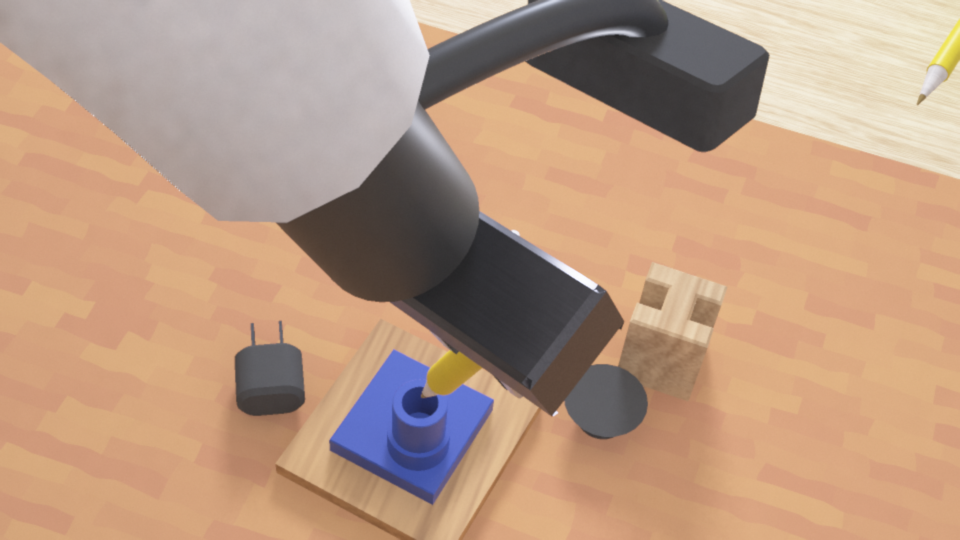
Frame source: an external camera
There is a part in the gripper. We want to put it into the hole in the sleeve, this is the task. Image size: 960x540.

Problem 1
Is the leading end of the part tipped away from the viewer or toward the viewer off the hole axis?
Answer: Away
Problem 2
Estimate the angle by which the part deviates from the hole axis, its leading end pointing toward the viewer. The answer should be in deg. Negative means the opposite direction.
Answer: -16
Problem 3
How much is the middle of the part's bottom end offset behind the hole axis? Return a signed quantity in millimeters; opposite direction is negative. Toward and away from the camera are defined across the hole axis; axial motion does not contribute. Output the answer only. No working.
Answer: -2.2
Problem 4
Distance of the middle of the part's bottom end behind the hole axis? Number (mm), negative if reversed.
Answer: -2.2
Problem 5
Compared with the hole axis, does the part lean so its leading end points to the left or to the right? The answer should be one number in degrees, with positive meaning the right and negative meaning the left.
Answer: -15
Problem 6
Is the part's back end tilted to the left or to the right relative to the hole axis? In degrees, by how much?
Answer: Right, 15 degrees
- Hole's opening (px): (420, 402)
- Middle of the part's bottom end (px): (422, 396)
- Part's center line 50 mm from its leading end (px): (458, 365)
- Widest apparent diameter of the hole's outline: 37 px
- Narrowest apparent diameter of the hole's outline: 32 px
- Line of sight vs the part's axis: 21 degrees
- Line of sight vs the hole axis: 30 degrees
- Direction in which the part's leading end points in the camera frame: [-0.30, 0.31, 0.90]
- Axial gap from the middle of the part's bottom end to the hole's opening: 8.5 mm
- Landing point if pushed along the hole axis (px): (421, 407)
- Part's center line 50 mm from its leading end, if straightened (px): (425, 327)
